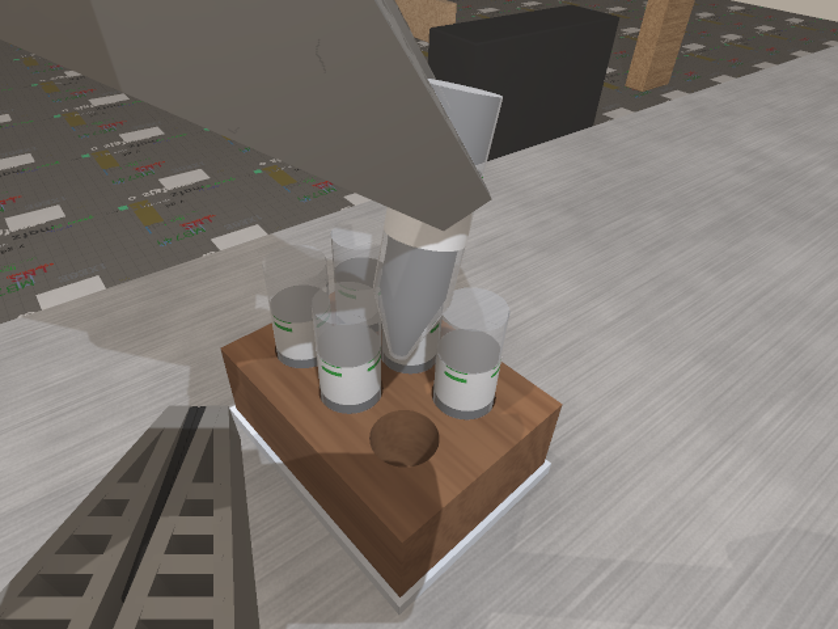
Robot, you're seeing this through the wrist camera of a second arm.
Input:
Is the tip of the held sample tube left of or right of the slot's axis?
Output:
left
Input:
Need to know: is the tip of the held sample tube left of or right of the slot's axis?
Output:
left
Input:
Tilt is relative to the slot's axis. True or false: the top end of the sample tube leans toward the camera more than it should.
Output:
False
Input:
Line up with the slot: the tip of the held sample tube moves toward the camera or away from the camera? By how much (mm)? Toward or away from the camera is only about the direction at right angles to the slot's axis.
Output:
0 mm
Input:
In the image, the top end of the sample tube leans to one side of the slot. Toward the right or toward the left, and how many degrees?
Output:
Toward the right, 9°
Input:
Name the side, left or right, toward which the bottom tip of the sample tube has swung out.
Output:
left
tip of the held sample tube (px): [399, 354]
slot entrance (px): [404, 437]
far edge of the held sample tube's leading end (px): [398, 350]
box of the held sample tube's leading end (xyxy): [389, 349, 408, 359]
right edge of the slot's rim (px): [439, 438]
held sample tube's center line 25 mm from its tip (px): [421, 253]
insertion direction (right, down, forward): [-0.03, 0.77, 0.64]
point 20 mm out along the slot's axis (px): [406, 386]
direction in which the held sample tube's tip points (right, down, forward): [-0.19, 0.88, 0.43]
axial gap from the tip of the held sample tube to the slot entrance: 31 mm
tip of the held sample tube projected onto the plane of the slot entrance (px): [397, 438]
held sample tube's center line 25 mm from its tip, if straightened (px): [401, 265]
